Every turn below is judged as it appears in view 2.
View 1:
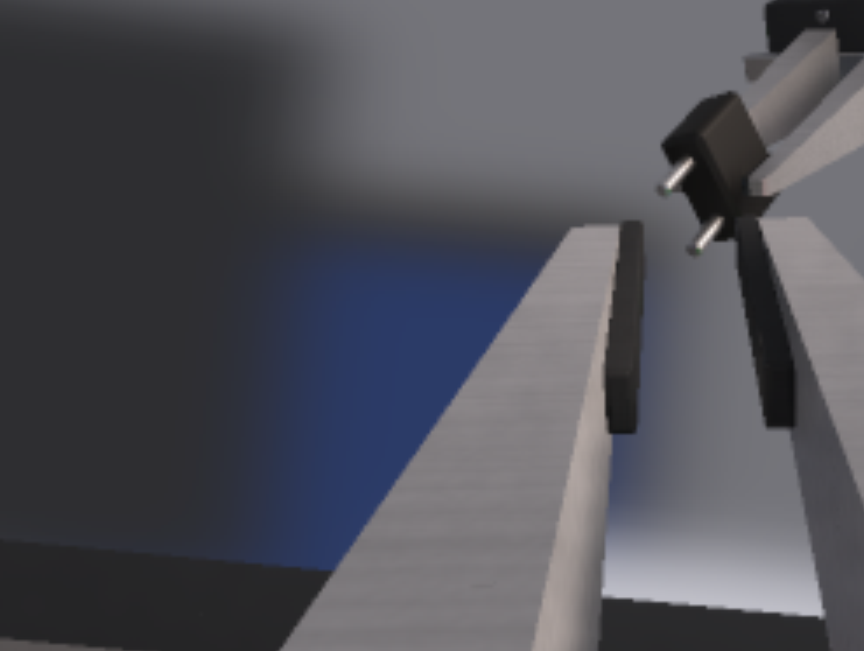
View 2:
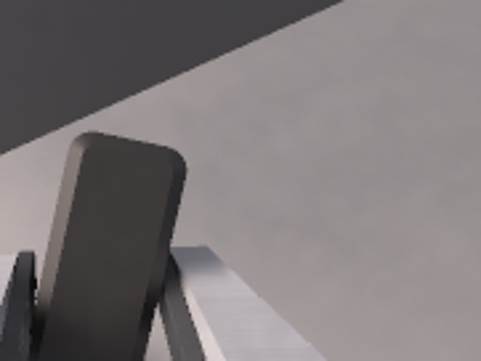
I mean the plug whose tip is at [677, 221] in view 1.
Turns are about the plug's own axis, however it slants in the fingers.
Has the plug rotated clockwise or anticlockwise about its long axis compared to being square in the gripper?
Clockwise
